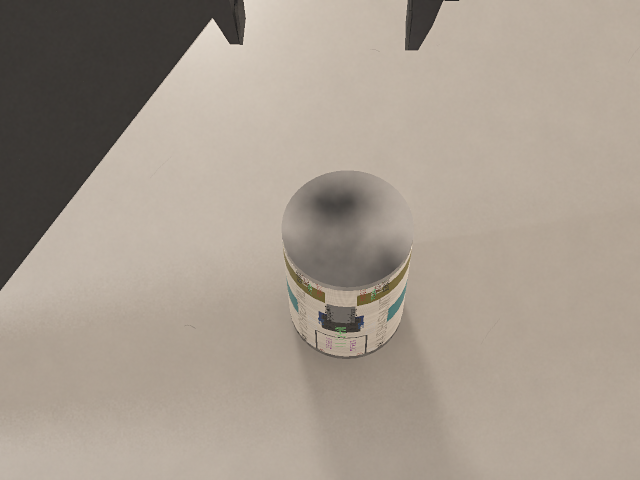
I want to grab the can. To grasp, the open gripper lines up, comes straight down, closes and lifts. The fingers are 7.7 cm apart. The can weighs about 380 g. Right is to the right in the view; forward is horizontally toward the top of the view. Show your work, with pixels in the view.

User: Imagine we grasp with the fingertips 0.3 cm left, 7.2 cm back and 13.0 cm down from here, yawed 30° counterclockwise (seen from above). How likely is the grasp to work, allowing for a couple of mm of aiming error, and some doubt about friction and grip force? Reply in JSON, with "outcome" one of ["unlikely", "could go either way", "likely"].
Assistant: Open fingertips: (261, 315) and (383, 257)
Their height above the table: 9.1 cm
Way in: a finger hits the can at (393, 252).
Answer: {"outcome": "unlikely"}
